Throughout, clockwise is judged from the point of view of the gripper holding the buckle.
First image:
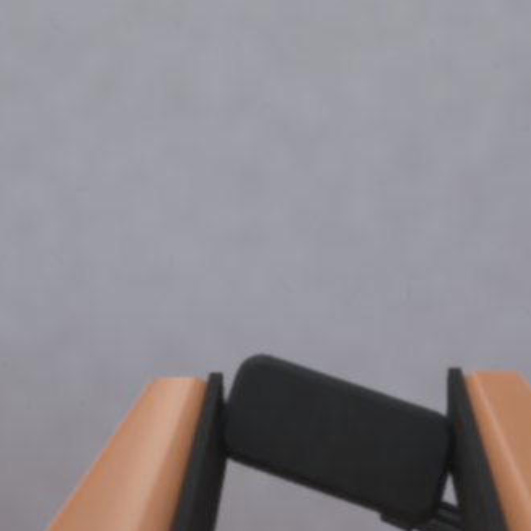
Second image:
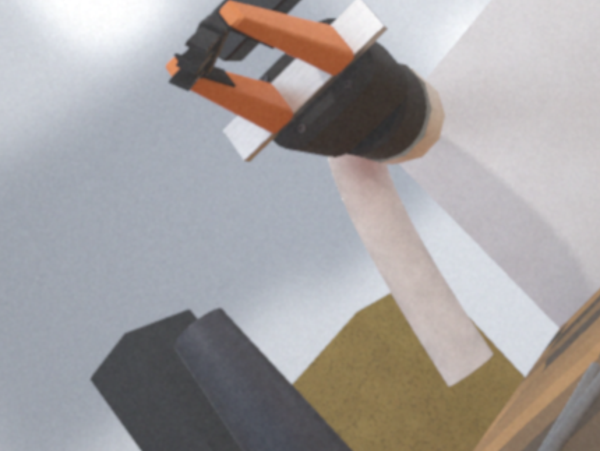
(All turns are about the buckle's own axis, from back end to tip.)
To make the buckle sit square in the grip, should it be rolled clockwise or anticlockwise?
anticlockwise
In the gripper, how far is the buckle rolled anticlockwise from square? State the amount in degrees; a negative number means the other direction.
-19
